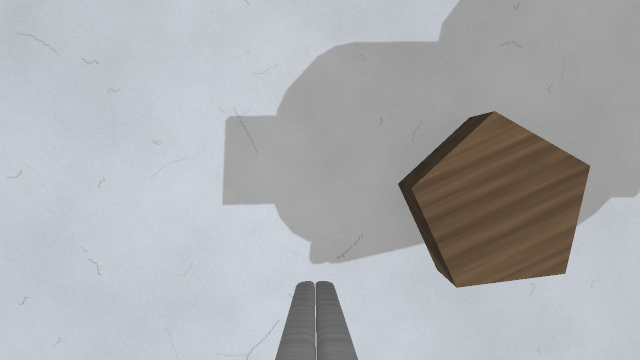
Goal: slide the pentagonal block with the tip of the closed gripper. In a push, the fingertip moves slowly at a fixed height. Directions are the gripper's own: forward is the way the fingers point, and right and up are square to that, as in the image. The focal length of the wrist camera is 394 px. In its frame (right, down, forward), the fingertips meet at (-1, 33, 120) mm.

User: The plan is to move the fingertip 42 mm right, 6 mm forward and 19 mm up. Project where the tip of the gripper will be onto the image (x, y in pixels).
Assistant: (451, 219)

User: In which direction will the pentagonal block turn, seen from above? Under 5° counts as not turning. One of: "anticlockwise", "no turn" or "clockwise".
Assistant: no turn

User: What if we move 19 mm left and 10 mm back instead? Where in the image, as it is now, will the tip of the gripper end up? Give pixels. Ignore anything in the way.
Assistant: (247, 313)

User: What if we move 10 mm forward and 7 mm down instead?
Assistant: (315, 286)
